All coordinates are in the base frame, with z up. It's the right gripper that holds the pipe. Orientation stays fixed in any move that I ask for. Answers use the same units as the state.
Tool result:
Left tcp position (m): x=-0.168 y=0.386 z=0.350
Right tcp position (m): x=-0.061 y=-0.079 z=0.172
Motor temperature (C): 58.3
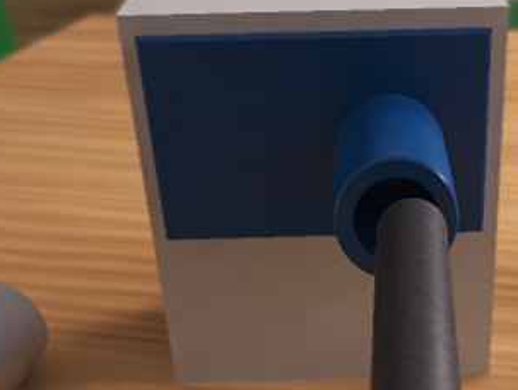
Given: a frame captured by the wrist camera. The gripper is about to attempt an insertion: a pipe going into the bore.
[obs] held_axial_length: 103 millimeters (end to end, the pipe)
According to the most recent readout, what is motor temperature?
58.3 C
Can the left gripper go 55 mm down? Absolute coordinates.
x=-0.168 y=0.386 z=0.295
